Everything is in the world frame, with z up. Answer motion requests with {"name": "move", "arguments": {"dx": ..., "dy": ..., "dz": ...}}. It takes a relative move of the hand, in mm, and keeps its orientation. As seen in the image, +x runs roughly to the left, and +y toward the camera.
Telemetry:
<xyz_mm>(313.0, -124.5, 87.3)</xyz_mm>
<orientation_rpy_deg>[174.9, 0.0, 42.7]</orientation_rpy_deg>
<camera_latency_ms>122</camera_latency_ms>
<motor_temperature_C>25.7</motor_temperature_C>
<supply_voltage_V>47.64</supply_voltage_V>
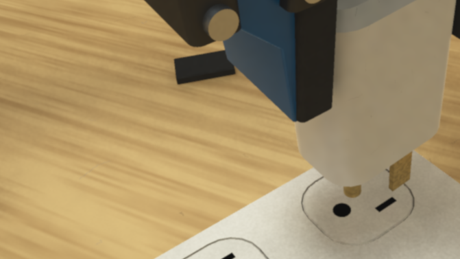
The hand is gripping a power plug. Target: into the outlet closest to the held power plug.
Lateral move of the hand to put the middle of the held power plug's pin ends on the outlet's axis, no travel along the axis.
{"name": "move", "arguments": {"dx": 3.0, "dy": -2.5, "dz": 0.0}}
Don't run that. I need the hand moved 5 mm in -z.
{"name": "move", "arguments": {"dx": 0.0, "dy": 0.0, "dz": -5.0}}
